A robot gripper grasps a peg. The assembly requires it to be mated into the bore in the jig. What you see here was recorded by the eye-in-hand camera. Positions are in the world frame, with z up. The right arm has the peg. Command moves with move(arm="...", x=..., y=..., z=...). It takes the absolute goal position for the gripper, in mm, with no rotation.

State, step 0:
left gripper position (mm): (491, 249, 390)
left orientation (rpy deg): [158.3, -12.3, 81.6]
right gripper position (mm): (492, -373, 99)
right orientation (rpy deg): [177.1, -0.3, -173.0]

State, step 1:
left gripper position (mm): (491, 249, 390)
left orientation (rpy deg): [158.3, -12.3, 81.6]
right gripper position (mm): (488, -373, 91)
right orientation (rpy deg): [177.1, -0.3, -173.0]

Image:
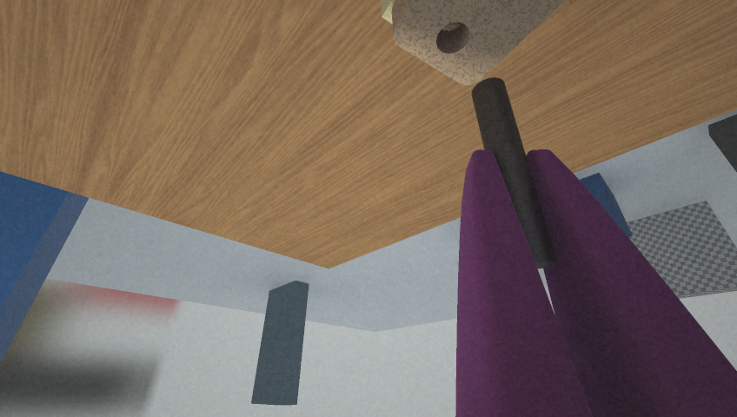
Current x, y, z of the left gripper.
(491, 249, 390)

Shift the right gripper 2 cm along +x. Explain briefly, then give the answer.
Now at (488, -373, 91)
Move by (20, 0, 0)
x: 488 + 20 = 508
y: -373 + 0 = -373
z: 91 + 0 = 91
=> move(arm="right", x=508, y=-373, z=91)

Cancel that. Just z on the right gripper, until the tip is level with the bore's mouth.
move(arm="right", x=488, y=-373, z=58)
